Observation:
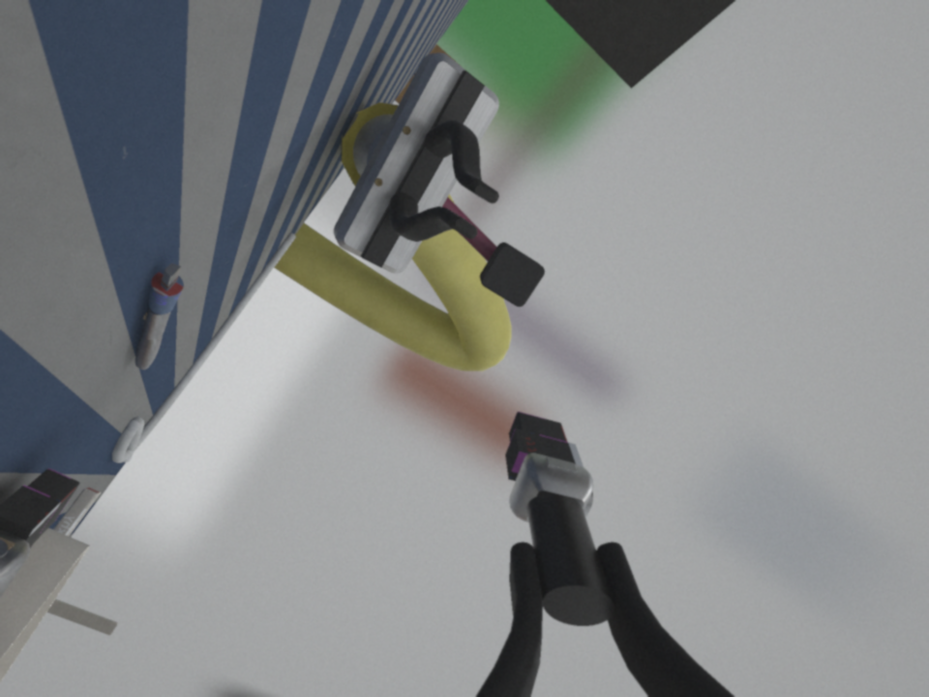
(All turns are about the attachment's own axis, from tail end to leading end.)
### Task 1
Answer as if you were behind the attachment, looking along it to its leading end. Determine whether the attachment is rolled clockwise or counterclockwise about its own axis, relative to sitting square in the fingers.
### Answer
clockwise
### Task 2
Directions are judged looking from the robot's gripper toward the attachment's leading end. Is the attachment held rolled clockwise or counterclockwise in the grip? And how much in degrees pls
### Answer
clockwise, 16.7°
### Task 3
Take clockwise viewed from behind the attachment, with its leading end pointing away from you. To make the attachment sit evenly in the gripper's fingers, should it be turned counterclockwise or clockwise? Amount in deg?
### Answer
counterclockwise, 16.7°
